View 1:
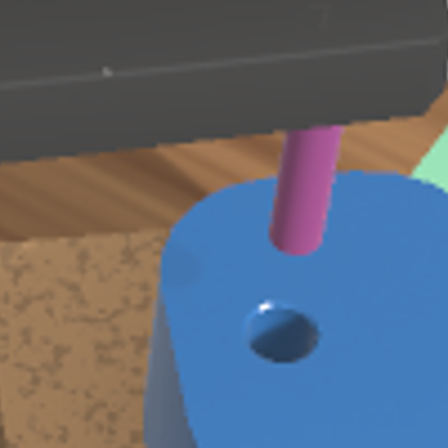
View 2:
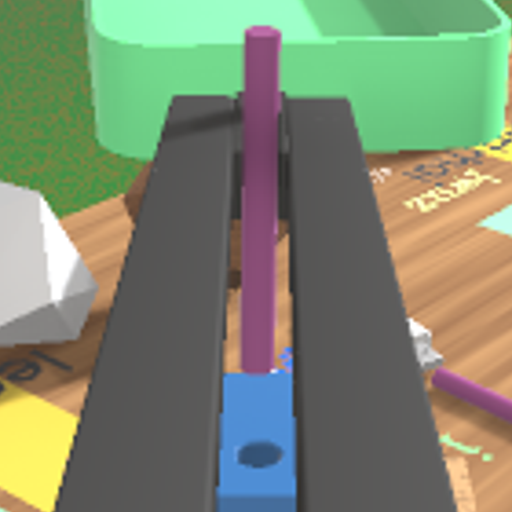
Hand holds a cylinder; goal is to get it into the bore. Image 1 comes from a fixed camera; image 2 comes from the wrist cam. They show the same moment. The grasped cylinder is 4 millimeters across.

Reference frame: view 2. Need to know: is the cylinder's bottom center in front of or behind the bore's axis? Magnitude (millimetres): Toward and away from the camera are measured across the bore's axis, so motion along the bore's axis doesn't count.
0 mm
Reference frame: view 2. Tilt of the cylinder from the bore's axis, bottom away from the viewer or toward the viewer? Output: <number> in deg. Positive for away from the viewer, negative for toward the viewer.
0.0
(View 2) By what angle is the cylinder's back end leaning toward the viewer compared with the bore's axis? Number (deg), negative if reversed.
0.0
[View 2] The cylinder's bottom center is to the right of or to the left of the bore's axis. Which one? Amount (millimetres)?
0 mm
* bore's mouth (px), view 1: [280, 332]
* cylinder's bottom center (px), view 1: [295, 234]
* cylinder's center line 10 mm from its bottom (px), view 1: [310, 147]
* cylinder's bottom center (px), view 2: [257, 367]
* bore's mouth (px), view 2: [258, 453]
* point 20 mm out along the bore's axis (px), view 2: [260, 303]
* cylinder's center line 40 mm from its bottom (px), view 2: [262, 38]
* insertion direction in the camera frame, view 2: [-0.03, 0.93, 0.35]
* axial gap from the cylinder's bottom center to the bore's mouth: 12 mm
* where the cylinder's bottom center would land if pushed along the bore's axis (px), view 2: [255, 453]
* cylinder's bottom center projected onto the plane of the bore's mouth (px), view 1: [279, 329]
